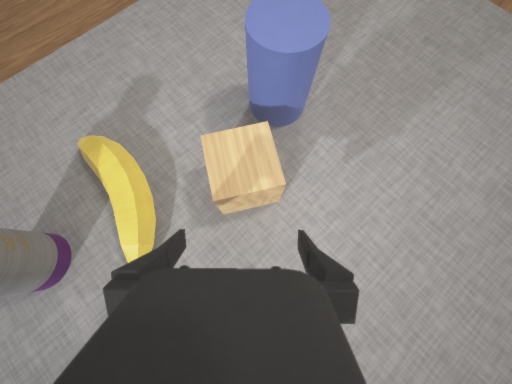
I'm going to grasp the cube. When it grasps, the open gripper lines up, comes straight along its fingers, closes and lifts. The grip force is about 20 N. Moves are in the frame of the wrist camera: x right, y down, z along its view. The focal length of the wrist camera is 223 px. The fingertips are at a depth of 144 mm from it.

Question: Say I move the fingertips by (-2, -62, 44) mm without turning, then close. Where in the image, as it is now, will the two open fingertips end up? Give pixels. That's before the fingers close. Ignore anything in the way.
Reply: (199, 153) and (285, 153)

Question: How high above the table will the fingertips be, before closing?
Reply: 40 mm

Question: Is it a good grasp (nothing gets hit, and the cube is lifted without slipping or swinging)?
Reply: Yes.

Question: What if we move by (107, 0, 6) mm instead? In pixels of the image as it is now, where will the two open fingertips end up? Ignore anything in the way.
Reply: (347, 236) and (455, 236)

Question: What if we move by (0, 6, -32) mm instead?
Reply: (166, 262) and (310, 263)

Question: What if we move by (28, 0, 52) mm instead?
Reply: (236, 225) and (318, 226)

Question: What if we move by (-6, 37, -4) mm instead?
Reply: (173, 299) and (288, 299)
